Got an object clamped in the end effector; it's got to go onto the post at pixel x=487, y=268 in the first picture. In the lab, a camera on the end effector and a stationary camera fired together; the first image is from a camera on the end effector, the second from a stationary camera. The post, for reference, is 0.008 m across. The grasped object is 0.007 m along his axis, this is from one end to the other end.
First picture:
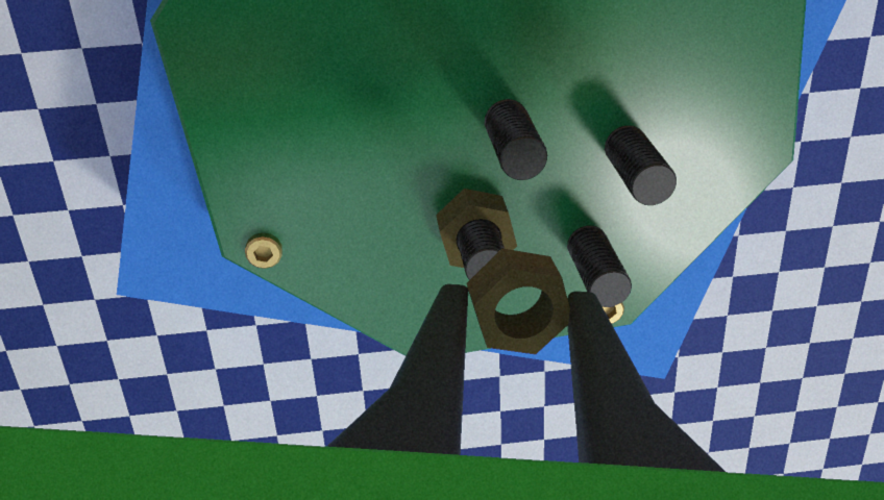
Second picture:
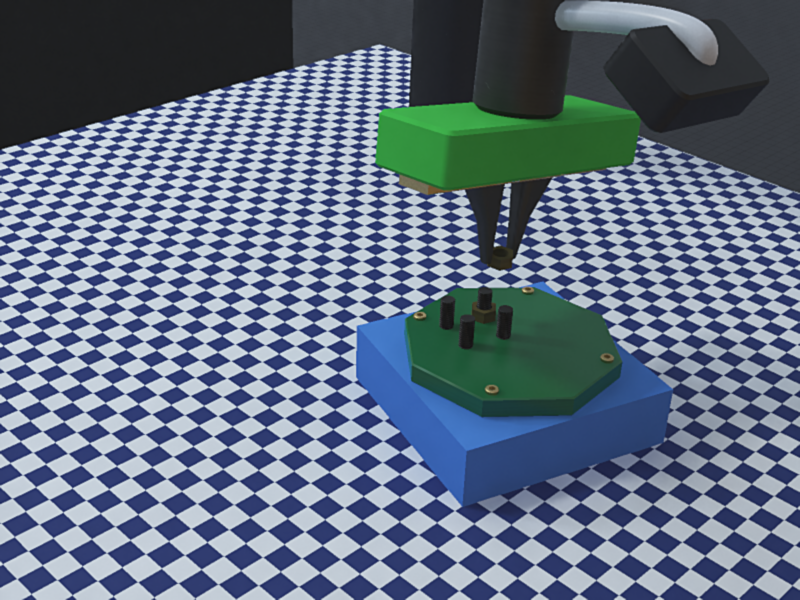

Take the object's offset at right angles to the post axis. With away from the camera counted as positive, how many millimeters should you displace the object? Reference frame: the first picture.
8.2 mm
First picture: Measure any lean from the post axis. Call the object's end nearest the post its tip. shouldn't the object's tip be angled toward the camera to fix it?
yes
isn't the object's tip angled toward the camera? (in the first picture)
no
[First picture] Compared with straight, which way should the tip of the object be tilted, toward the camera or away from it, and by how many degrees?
Toward the camera, 3°
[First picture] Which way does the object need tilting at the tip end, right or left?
Right
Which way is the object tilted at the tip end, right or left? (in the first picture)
Left
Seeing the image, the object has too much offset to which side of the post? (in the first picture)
The right
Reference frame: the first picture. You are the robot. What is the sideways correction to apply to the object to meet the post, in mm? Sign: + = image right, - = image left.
-3.0 mm
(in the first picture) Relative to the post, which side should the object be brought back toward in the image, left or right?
Left
